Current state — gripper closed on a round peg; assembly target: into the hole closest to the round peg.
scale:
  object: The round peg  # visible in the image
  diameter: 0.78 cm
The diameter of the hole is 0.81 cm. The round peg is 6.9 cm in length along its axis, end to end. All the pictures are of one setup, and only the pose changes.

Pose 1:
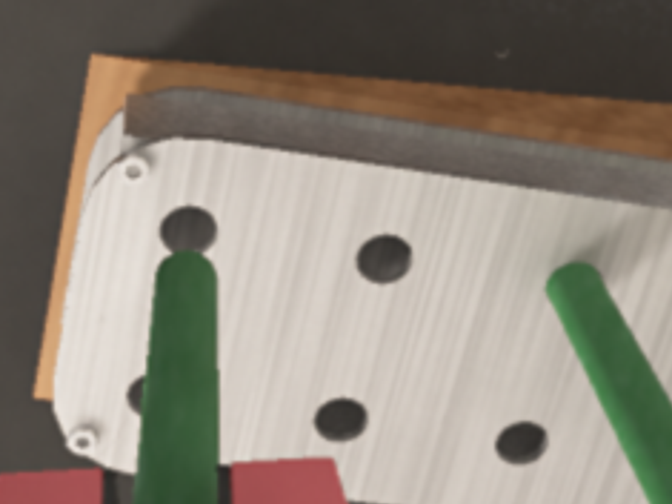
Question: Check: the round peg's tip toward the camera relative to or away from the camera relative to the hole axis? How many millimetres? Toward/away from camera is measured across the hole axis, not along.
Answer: Toward, 4 mm
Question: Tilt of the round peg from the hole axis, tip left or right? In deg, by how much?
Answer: Right, 2°
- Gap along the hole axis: 17 mm

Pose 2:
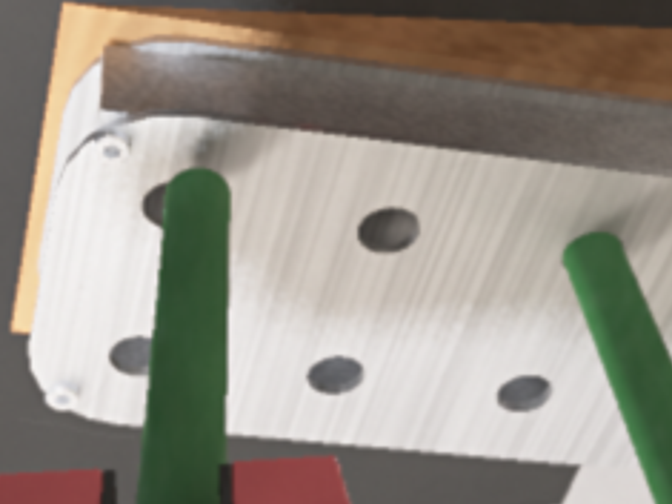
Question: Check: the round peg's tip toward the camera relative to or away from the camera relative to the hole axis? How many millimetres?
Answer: Toward, 5 mm
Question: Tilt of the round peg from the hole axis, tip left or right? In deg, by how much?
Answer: Right, 4°
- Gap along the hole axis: 3 mm

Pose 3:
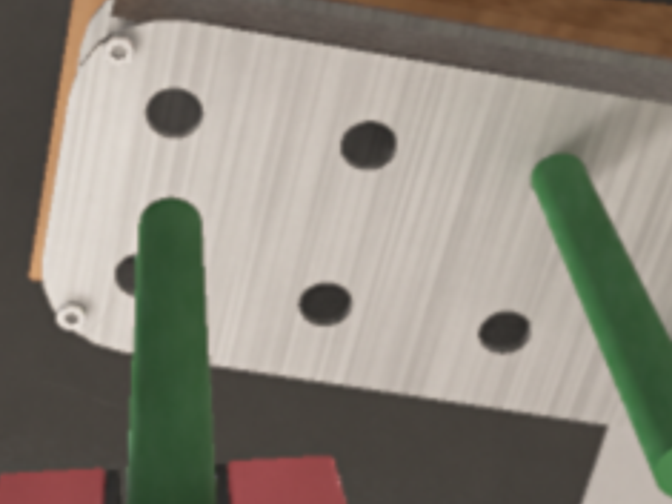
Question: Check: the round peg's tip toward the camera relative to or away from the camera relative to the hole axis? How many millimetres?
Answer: Away, 1 mm
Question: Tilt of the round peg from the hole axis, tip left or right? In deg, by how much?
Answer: Left, 2°
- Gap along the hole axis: 24 mm

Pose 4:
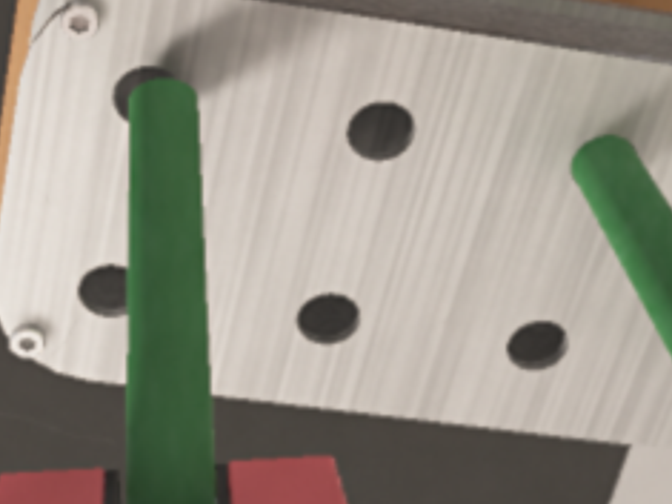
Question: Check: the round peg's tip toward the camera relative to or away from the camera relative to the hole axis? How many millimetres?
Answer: Toward, 1 mm
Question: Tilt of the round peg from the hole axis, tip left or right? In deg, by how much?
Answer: Left, 1°
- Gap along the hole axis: 3 mm

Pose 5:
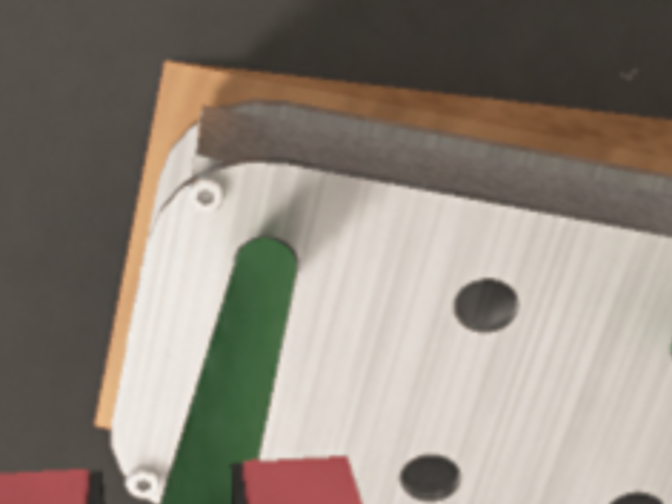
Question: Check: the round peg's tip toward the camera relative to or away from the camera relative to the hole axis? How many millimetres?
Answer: 0 mm
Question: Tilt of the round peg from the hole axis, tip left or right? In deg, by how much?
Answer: Right, 6°
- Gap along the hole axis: 1 mm
